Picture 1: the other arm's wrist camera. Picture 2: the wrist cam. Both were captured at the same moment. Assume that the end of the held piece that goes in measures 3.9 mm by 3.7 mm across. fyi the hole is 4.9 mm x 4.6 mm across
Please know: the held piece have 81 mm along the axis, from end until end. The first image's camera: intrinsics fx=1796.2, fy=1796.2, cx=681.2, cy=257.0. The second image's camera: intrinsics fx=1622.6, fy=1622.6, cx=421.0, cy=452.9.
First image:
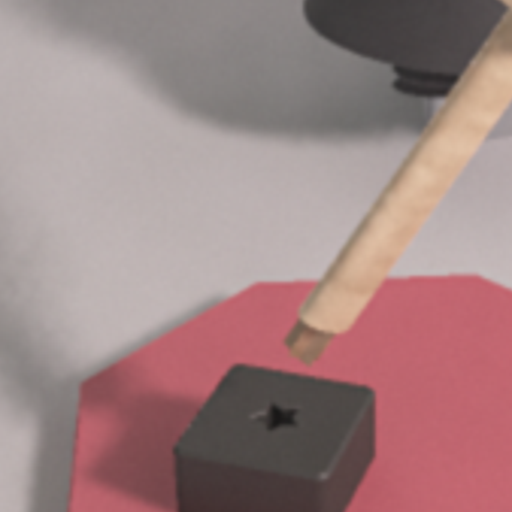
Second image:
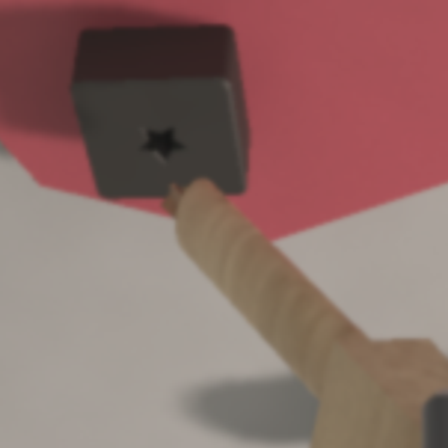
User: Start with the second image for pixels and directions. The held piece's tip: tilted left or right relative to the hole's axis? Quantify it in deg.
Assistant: 23 deg left
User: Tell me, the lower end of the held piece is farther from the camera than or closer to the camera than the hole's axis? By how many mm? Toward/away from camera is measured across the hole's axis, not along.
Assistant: 0.7 mm closer
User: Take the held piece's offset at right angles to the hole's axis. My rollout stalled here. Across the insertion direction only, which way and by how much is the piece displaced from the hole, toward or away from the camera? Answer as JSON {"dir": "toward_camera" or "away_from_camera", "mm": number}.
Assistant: {"dir": "toward_camera", "mm": 0.7}
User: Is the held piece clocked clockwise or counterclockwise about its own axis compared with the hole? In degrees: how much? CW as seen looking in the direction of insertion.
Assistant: 22 deg clockwise
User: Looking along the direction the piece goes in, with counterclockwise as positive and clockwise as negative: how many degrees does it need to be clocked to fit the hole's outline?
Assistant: 22°
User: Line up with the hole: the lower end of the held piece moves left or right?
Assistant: left
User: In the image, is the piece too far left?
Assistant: No
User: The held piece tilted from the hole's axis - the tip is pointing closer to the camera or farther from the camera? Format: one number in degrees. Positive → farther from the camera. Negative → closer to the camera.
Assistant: 25
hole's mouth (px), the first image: (277, 416)
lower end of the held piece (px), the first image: (299, 354)
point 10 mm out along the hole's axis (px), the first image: (274, 333)
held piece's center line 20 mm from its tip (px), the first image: (412, 193)
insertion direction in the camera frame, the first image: [-0.09, 0.85, 0.51]
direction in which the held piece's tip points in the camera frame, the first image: [-0.59, 0.77, 0.23]
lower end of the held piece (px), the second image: (178, 198)
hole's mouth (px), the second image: (161, 144)
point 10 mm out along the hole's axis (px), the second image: (153, 215)
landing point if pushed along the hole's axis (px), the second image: (184, 142)
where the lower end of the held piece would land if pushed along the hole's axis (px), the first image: (300, 419)
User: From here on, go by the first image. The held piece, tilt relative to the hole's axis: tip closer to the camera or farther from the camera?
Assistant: closer
